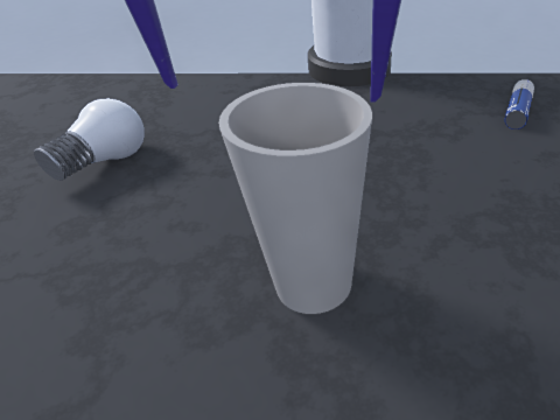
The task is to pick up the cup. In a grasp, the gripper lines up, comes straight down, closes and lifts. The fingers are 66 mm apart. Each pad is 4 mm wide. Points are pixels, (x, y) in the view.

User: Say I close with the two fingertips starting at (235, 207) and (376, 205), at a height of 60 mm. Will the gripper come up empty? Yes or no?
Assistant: No
